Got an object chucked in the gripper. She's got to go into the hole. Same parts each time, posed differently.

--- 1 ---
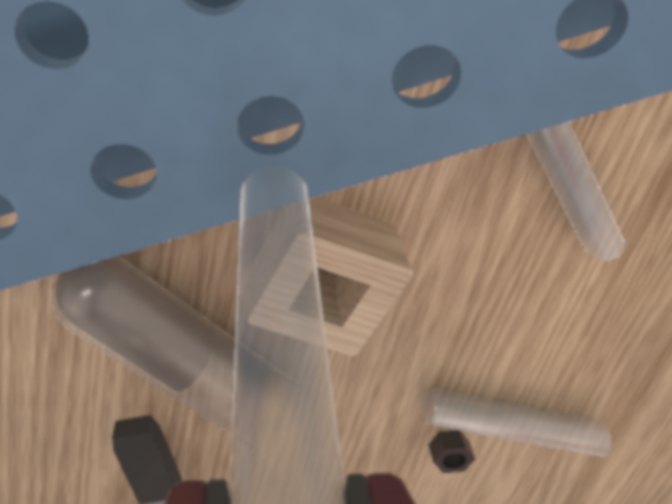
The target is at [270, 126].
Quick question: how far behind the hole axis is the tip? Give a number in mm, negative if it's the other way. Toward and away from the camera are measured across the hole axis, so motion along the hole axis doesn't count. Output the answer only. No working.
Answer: 5.4

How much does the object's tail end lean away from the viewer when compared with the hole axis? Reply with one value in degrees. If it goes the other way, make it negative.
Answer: 1

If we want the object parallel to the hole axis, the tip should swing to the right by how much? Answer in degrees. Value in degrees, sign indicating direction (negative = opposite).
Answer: -1

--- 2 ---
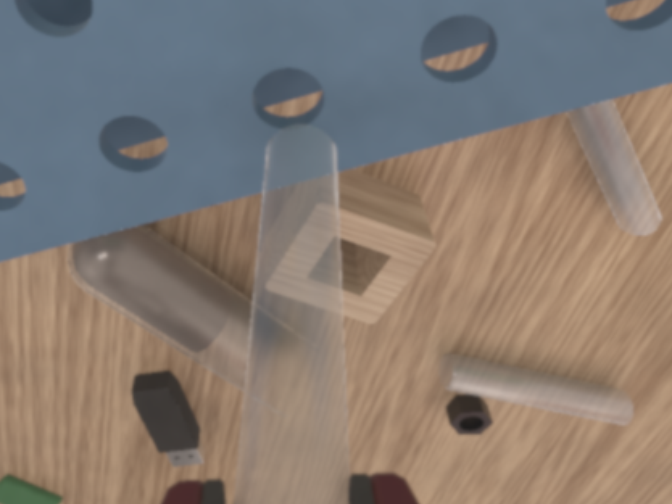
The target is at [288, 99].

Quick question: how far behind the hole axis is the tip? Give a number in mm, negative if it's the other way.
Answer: 3.8

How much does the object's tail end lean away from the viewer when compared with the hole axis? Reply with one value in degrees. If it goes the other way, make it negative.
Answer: 7

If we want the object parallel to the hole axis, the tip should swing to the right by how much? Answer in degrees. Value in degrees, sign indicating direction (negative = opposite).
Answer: -3

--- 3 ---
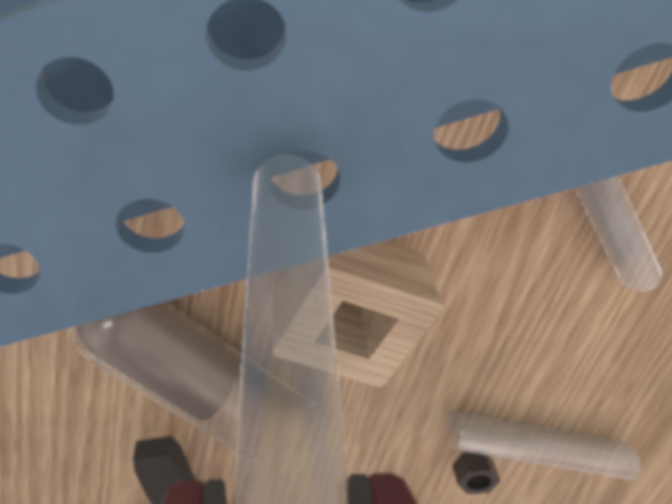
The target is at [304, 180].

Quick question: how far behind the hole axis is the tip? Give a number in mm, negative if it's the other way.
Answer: -2.9

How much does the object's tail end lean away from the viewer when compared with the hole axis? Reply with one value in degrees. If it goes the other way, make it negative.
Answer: 2

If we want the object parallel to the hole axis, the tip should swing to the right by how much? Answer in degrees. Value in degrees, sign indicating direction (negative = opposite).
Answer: -2

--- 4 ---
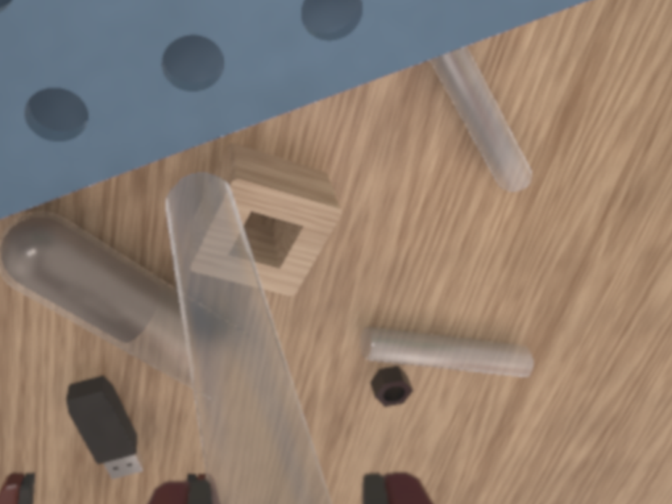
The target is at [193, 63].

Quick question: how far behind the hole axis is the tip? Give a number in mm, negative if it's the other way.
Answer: 12.2

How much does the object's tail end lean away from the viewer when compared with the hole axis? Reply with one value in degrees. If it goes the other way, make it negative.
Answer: 0

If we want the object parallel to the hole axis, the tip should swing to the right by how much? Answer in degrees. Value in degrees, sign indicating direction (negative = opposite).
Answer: 7

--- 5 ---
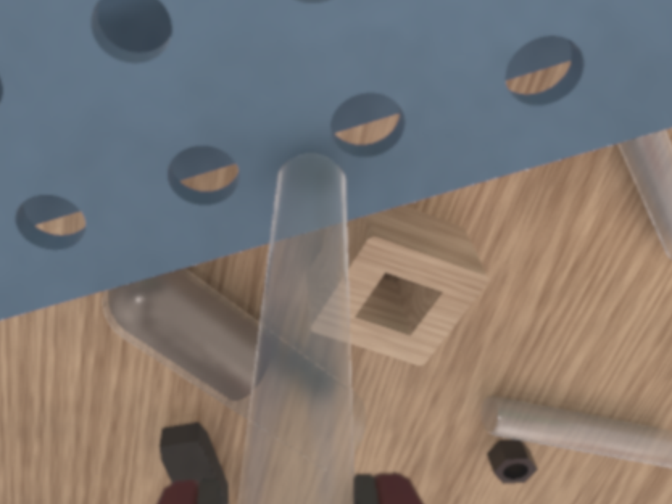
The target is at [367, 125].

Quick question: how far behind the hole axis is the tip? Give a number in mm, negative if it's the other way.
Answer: 5.5

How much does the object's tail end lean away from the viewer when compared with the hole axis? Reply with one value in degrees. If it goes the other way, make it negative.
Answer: 2

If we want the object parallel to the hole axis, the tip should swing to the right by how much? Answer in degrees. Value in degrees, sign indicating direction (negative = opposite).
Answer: -7

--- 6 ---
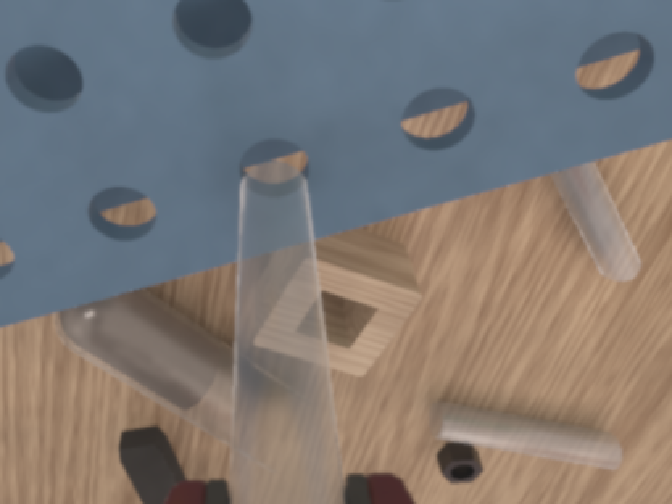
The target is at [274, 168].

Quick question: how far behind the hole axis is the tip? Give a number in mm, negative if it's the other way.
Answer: -0.1

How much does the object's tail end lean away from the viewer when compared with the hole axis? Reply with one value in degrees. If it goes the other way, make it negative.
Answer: 0

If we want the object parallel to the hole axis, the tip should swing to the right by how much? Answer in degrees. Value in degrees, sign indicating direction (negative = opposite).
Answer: 0

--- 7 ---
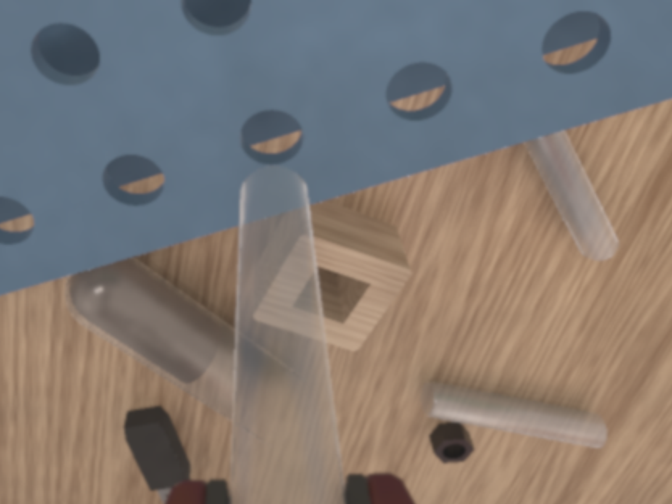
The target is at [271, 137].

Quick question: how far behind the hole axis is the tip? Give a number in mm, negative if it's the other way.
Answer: 0.0

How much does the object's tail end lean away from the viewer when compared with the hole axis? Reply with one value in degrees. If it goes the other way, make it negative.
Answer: 0

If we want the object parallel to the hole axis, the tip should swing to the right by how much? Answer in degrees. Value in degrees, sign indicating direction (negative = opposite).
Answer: 0

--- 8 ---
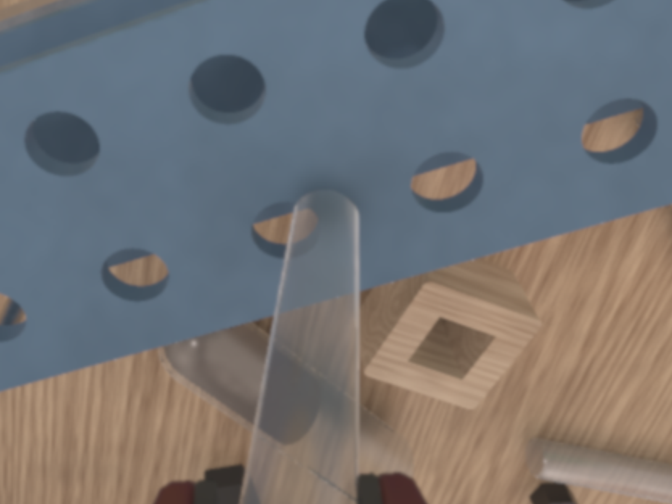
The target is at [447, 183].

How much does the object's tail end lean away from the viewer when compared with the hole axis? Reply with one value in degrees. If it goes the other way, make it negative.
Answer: -6

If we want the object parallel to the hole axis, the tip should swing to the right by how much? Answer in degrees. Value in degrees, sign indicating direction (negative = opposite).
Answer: -7
